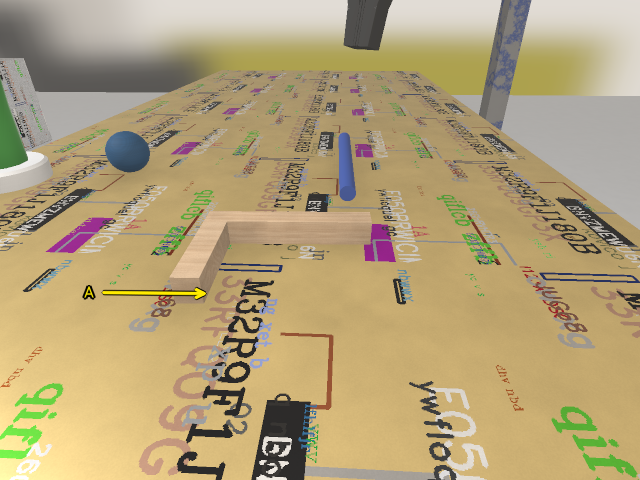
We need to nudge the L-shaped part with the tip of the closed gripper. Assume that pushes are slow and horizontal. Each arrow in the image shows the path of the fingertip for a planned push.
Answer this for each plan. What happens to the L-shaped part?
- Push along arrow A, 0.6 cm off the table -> It slides, and turns counterclockwise by about 20° (seen from above).
